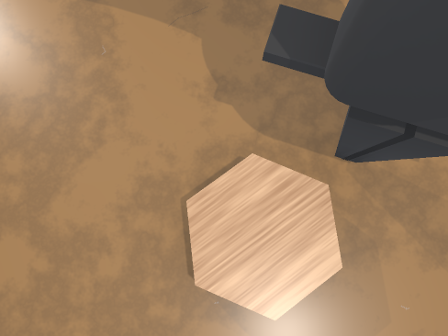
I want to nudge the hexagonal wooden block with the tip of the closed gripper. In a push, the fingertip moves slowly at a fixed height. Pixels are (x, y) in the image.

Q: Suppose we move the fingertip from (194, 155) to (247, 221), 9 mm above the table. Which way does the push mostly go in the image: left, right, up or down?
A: down

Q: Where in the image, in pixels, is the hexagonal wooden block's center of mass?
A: (260, 236)

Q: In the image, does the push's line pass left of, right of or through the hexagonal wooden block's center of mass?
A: Through it

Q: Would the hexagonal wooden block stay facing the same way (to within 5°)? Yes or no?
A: Yes
